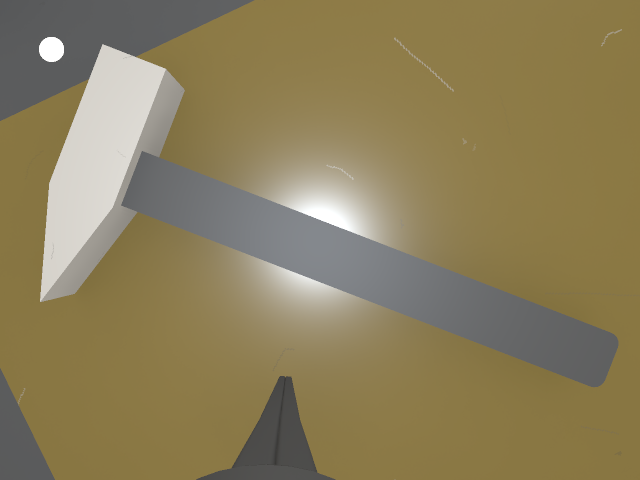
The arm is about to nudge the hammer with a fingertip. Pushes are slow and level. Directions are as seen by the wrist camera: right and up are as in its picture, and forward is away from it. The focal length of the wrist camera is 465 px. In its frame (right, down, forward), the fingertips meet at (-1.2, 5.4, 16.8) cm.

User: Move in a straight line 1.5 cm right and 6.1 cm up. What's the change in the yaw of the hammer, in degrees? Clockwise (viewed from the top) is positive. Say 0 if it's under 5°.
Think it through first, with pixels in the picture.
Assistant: The push goes from (285, 389) to (328, 220).
In the picture, it goes mostly up.
The center of mass is at (142, 174).
The push's line passes right of the center of mass.
Pushing up, right of the center of mass, turns it counterclockwise.
Answer: -18

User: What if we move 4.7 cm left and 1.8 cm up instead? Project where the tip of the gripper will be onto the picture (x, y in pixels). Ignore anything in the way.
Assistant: (155, 341)

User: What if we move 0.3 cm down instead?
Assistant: (285, 398)
